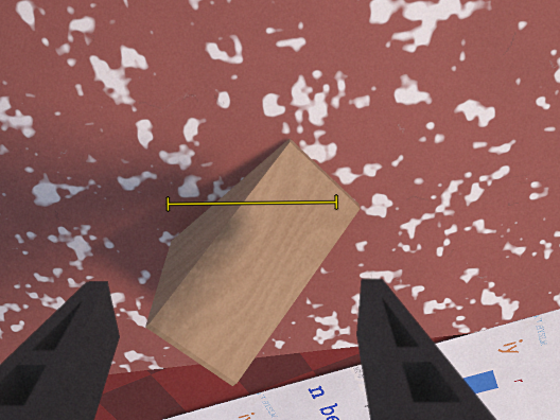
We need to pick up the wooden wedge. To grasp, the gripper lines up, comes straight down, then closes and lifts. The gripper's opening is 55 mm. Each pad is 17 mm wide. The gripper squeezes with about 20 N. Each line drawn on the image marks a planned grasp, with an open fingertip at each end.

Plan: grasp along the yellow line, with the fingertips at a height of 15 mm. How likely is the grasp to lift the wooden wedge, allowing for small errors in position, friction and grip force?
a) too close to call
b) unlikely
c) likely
b
